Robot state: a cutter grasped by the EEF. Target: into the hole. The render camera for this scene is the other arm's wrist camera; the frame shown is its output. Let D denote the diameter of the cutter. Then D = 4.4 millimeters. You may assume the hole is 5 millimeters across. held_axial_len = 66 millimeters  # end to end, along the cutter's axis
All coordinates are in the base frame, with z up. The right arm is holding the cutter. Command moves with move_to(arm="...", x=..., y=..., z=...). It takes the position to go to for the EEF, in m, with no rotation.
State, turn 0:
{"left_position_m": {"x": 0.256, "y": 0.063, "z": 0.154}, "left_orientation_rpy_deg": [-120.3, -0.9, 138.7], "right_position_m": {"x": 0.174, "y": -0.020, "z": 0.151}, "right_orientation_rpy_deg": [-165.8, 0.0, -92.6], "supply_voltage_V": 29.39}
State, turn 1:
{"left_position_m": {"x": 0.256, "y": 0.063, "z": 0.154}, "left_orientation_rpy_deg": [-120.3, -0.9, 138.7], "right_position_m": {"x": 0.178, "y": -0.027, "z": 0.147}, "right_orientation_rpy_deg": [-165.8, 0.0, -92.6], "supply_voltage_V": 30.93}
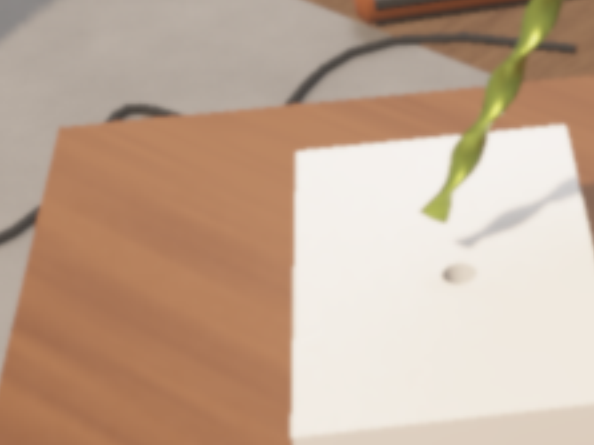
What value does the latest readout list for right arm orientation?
[-165.8, 0.0, -92.6]

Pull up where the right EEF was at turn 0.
{"x": 0.174, "y": -0.020, "z": 0.151}

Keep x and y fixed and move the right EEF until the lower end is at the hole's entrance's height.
move_to(arm="right", x=0.178, y=-0.027, z=0.139)
